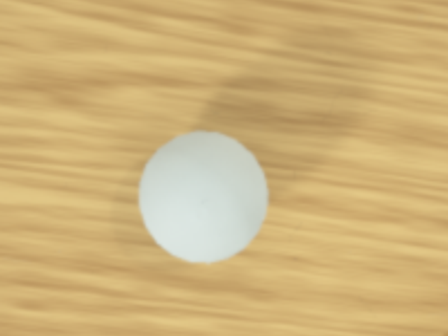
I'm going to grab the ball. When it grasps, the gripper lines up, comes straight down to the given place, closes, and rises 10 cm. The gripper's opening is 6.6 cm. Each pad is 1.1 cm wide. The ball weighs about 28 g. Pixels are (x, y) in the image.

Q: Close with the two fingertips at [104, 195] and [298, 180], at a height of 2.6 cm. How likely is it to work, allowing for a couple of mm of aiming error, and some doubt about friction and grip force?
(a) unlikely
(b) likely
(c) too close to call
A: b
